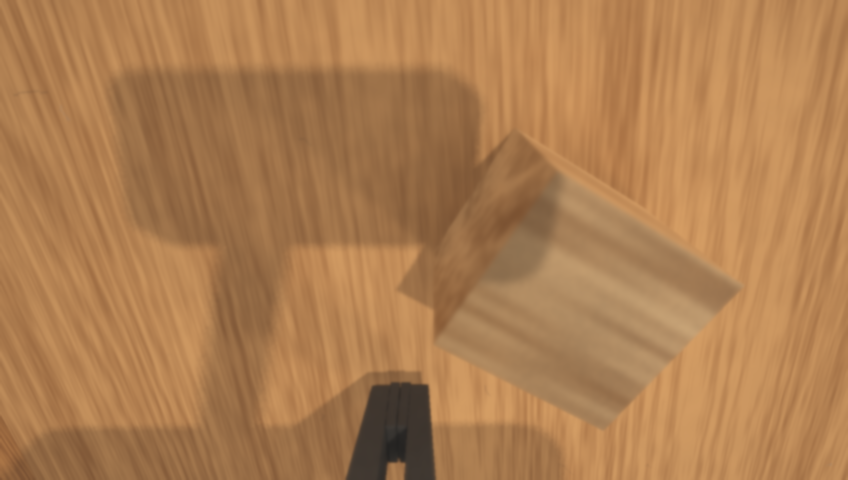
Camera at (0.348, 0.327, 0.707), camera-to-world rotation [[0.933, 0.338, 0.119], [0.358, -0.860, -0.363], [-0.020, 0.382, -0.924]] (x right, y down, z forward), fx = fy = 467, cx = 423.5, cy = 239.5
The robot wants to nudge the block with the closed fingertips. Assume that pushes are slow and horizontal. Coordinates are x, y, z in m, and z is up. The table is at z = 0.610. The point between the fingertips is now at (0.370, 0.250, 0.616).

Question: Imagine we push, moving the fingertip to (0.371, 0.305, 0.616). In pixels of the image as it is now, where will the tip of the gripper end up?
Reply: (498, 198)

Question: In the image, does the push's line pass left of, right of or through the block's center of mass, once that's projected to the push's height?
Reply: Left of it

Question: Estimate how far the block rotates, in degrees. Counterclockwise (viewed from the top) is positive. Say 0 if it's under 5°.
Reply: -49
